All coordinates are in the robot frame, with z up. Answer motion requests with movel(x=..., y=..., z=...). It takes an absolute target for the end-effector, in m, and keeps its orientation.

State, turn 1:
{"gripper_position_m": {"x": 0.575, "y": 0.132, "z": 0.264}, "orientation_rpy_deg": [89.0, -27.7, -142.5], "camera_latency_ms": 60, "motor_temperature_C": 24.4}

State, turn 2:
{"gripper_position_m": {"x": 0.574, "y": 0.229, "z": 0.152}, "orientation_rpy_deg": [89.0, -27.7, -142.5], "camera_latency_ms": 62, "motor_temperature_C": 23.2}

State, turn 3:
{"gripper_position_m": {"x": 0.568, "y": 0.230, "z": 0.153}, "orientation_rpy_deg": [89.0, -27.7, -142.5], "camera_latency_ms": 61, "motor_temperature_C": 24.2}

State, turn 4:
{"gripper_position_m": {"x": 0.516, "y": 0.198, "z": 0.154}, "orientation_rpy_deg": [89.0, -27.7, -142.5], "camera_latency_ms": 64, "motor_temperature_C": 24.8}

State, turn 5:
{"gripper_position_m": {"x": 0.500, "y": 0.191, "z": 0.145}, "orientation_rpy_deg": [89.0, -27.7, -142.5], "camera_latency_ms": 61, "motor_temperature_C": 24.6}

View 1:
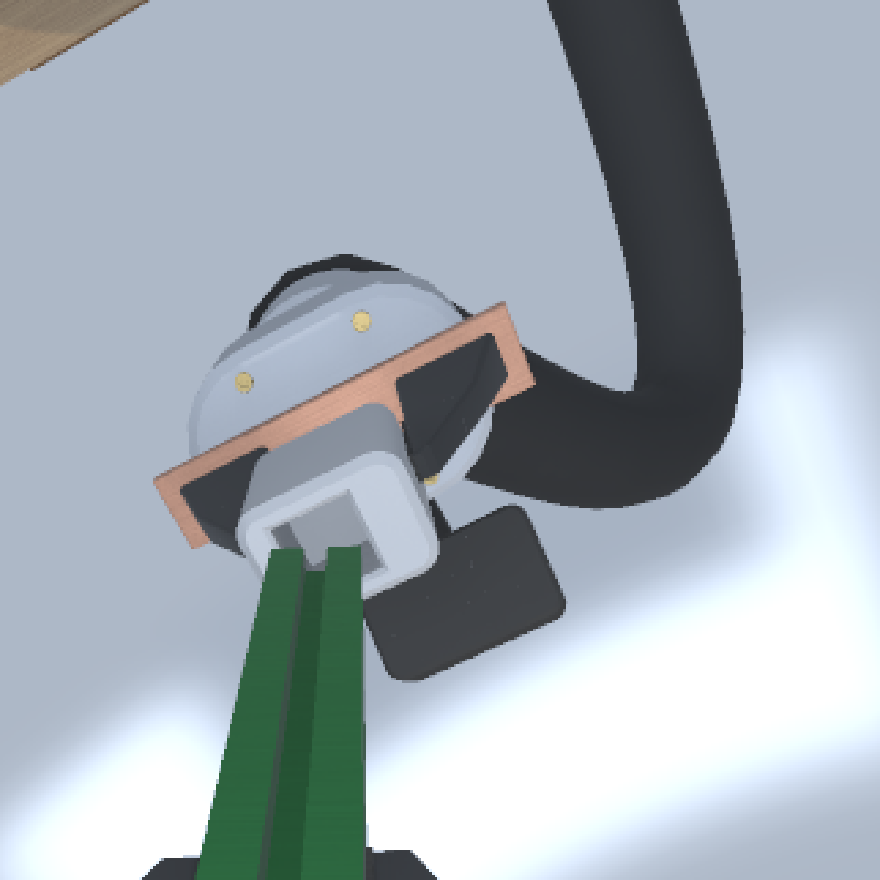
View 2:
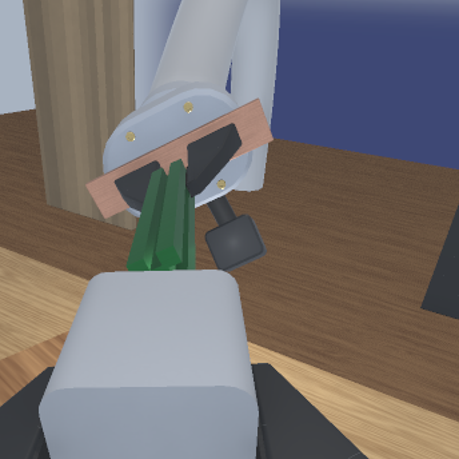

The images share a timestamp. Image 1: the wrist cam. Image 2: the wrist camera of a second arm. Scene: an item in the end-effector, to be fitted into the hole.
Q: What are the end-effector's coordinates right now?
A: {"x": 0.500, "y": 0.191, "z": 0.145}
